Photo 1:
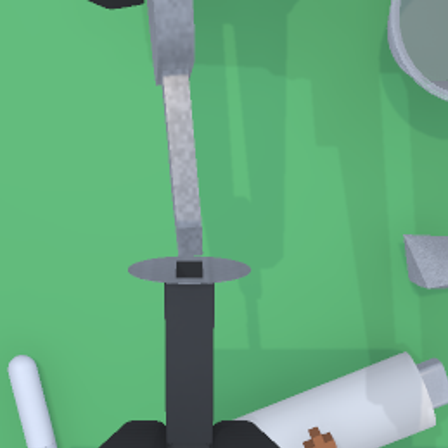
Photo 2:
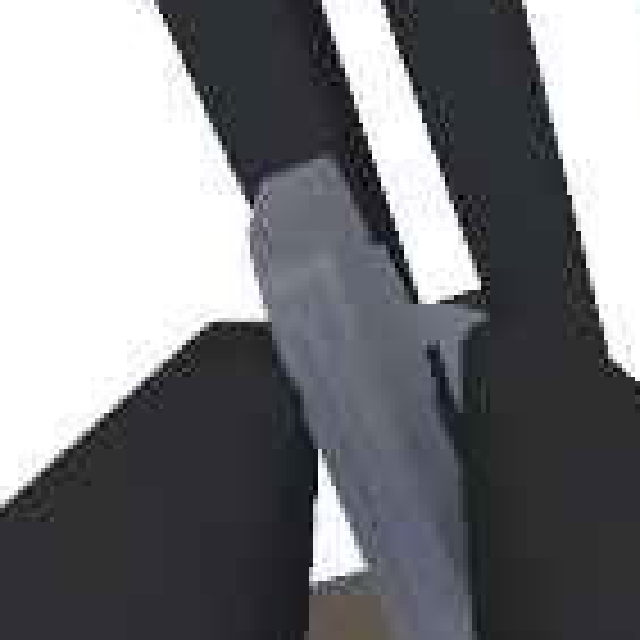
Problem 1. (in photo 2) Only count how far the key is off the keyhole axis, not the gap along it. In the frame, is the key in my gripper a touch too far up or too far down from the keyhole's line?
up
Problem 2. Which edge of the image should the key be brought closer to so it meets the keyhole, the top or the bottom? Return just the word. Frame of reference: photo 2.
bottom
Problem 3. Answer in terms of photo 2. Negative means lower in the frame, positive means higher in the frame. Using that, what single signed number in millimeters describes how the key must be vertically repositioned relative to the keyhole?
-7.3 mm
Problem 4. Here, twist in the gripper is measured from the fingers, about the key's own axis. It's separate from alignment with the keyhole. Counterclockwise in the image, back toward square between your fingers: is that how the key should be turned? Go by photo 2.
No
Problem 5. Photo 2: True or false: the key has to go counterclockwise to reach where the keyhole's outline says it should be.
False.
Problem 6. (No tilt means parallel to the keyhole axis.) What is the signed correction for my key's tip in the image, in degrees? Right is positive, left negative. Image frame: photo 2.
8°
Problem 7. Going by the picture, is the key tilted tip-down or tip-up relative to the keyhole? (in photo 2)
tip-up
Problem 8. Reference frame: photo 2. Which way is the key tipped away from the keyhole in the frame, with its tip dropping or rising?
rising
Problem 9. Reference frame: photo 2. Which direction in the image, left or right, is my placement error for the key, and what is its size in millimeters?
Left, 2.5 mm
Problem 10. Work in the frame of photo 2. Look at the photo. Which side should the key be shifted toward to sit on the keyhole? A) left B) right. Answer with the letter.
B
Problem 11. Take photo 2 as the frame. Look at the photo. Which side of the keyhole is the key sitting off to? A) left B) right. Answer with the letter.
A
